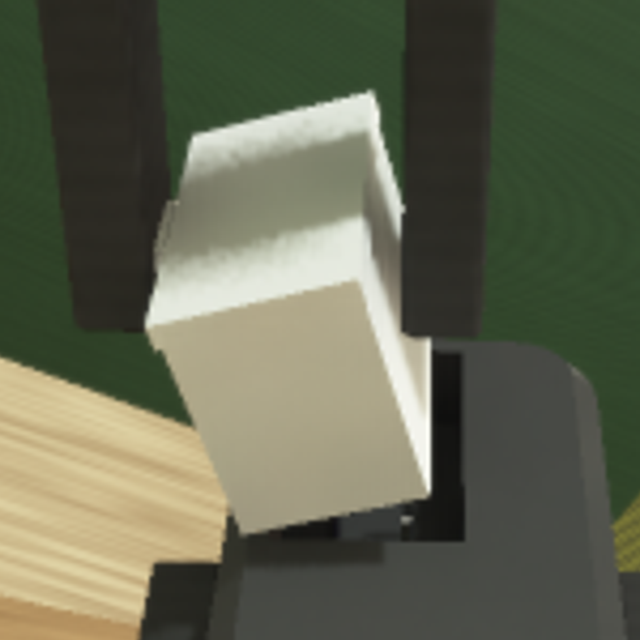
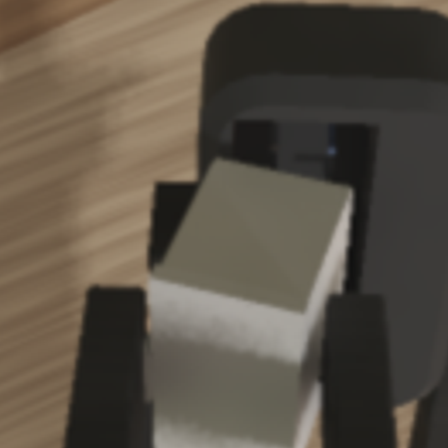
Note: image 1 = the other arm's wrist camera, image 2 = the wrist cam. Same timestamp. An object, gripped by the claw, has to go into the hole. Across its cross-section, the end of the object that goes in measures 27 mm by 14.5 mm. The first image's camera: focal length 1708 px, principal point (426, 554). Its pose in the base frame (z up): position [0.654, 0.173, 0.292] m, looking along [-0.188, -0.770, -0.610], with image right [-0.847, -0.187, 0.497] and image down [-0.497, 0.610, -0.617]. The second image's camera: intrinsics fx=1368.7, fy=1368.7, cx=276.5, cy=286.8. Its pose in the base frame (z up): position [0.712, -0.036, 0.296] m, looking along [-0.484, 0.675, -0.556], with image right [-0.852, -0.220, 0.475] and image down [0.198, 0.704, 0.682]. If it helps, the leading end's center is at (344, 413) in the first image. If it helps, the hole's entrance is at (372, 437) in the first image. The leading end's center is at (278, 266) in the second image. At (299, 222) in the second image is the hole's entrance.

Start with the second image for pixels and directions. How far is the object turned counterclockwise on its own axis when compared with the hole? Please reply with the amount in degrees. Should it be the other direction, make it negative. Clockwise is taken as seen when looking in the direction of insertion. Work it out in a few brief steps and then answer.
Across its leading end, its midline runs from (215, 251) to (342, 281)
Matched to the hole, that would run from (215, 251) to (342, 281)
So it's rolled about 0°
So: 0

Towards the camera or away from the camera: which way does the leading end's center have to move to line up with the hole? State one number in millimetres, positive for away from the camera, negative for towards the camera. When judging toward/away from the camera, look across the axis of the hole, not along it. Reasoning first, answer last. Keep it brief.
The second image: leading end at (278, 266), hole at (299, 222)
The first image: leading end at (344, 413), hole at (372, 437)
Let g be the gap along the axis, d the offset away from the second image's camera, and s the offset to the right in the second image
s ≈ -2.3 mm
In the second image it looks 4.7 mm out along the axis: 0.66 g + 0.75 d + 0.01 s = 4.7
In the first image it looks 1.9 mm out along the axis: 0.82 g - 0.57 d + 0.01 s = 1.9
Solving: g = 4.2 mm, d = 2.6 mm
So: -2.6

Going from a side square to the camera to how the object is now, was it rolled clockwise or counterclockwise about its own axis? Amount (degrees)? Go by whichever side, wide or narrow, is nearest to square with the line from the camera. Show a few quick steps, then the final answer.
Across its leading end, its midline runs from (215, 251) to (342, 281)
Square to the camera, that would run from (217, 240) to (339, 291)
So it's rolled about 14° counterclockwise
So: Counterclockwise, 14°

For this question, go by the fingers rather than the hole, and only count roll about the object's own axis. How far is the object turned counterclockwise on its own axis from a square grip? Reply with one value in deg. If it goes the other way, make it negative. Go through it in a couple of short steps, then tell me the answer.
Across its leading end, its midline runs from (215, 251) to (342, 281)
Square in the fingers, that would run from (215, 251) to (342, 281)
So it's rolled about 0°
So: 0

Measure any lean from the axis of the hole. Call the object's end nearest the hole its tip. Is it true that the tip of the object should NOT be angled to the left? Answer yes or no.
no
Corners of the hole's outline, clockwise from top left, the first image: (293, 347), (462, 351), (464, 542), (267, 538)
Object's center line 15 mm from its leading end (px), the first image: (286, 254)
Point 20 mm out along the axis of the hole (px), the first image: (372, 219)
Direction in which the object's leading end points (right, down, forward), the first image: [0.26, 0.74, 0.62]
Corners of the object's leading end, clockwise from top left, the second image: (216, 156), (352, 186), (334, 364), (214, 335)
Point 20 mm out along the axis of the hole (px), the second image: (301, 355)
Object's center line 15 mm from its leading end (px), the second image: (237, 363)
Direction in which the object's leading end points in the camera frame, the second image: [0.28, -0.67, 0.69]
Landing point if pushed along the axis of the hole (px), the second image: (278, 240)
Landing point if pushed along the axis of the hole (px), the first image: (344, 456)

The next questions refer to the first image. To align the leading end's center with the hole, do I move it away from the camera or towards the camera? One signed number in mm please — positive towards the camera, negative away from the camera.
-2.6
